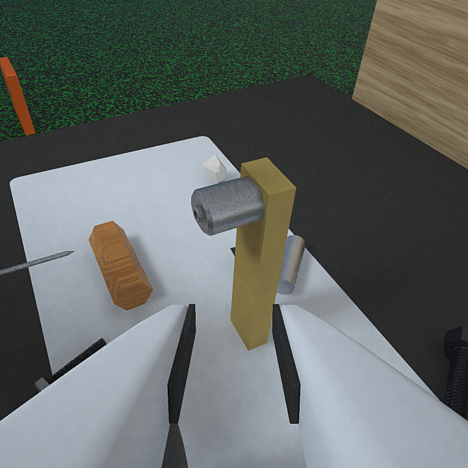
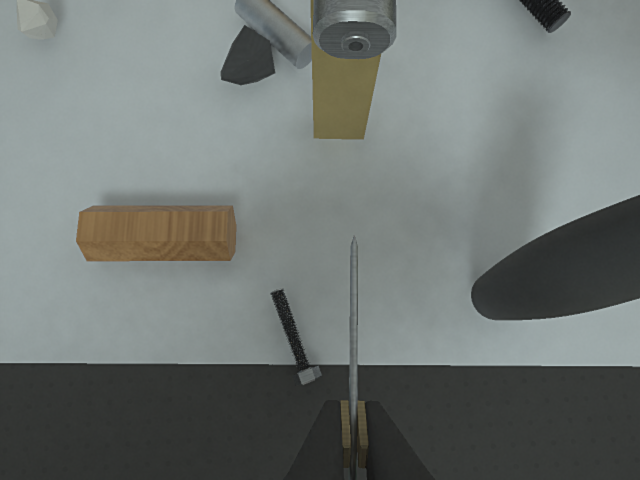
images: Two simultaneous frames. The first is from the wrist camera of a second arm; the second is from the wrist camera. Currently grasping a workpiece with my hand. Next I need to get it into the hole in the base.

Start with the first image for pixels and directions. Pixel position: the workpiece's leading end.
(74, 251)
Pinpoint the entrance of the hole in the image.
(195, 214)
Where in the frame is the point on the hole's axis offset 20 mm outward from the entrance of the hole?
(157, 225)
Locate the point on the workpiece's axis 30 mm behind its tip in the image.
(2, 272)
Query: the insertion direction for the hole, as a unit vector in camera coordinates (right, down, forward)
[0.89, -0.28, 0.35]
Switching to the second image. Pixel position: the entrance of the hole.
(355, 46)
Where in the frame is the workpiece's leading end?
(354, 235)
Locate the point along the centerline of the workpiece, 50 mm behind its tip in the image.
(353, 425)
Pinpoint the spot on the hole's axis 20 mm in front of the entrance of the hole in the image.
(355, 105)
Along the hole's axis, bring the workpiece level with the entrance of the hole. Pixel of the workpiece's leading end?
(355, 48)
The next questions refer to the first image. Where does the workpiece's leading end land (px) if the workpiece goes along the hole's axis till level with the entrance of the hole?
(195, 216)
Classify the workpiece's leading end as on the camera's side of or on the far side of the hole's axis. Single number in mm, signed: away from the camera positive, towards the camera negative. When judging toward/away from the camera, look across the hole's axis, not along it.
0.8
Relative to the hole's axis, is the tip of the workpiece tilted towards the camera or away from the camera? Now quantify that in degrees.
towards, 0.3 degrees
